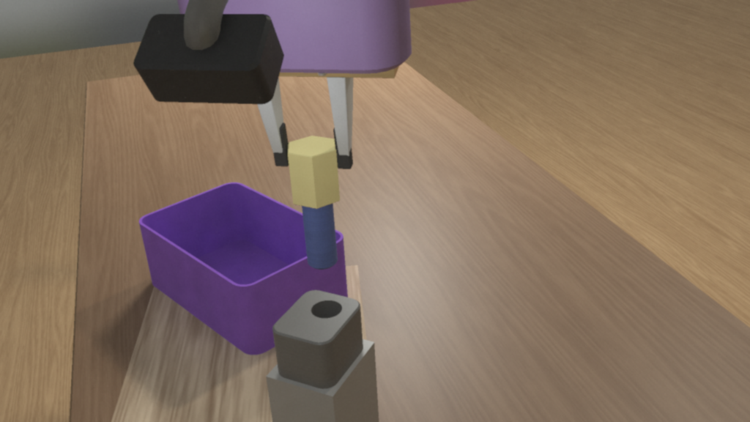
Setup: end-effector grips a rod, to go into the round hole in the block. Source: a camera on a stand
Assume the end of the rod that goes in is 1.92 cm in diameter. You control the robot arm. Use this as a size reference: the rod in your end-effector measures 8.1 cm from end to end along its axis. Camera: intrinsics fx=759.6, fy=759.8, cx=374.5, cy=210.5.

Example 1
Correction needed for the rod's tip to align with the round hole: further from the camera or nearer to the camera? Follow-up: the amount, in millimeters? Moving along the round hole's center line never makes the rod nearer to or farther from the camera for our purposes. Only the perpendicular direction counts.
0.6 mm nearer
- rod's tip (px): [322, 263]
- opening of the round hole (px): [326, 309]
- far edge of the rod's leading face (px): [322, 256]
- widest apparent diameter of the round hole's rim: 31 px
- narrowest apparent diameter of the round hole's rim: 18 px
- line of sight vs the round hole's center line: 55°
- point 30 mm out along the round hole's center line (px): [323, 270]
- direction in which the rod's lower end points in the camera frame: [0.05, 0.88, 0.47]
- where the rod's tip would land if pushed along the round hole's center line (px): [327, 308]
